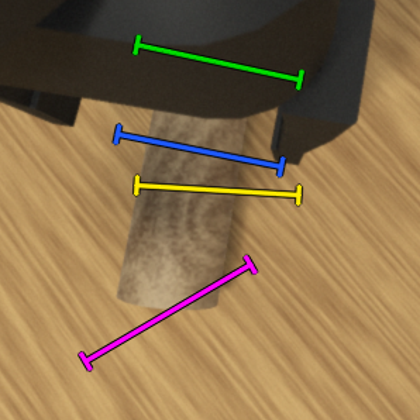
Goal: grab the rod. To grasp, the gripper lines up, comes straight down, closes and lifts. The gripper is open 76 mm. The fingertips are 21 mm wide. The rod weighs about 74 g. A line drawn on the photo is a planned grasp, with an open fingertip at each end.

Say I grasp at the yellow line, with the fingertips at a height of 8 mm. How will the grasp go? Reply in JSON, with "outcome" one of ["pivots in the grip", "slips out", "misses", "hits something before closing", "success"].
{"outcome": "success"}
